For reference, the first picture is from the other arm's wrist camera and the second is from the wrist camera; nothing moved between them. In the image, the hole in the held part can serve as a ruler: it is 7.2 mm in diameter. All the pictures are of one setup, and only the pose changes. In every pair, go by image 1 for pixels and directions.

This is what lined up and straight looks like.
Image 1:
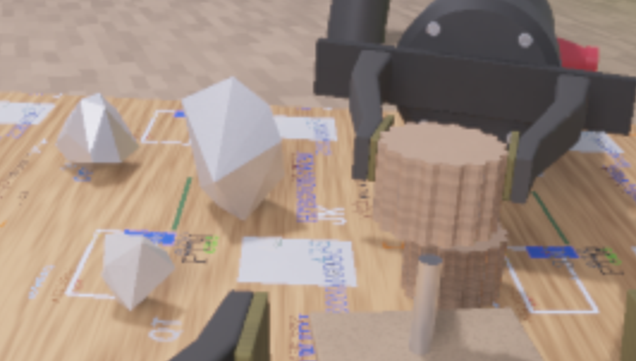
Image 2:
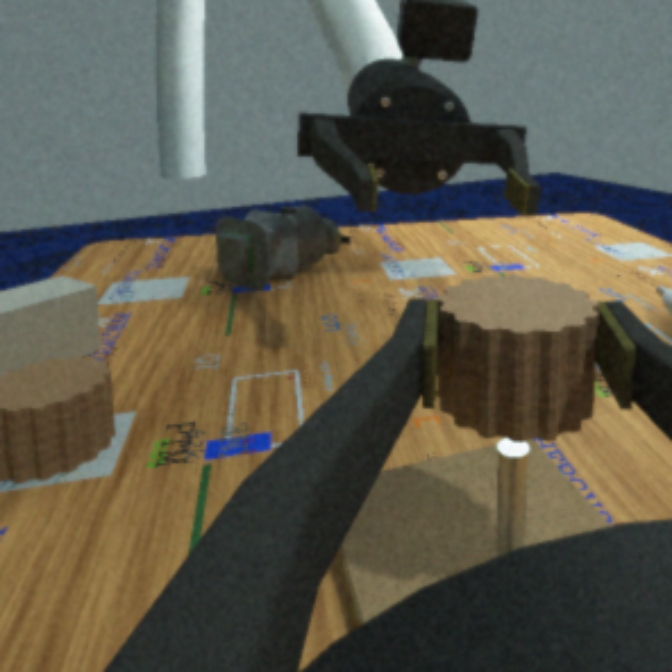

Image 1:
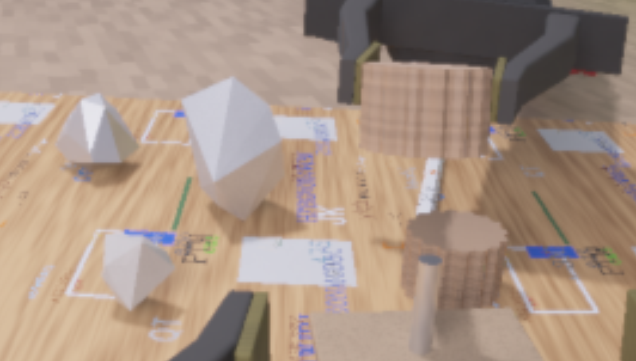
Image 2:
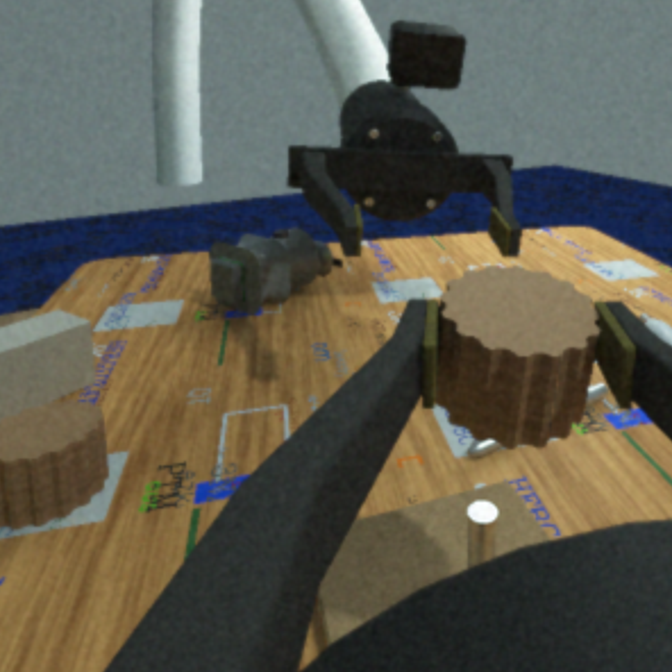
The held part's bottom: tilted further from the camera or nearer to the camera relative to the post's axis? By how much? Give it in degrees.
11 deg nearer

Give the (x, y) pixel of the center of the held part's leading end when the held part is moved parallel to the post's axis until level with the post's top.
[412, 255]

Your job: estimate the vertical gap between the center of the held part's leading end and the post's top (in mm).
31.9
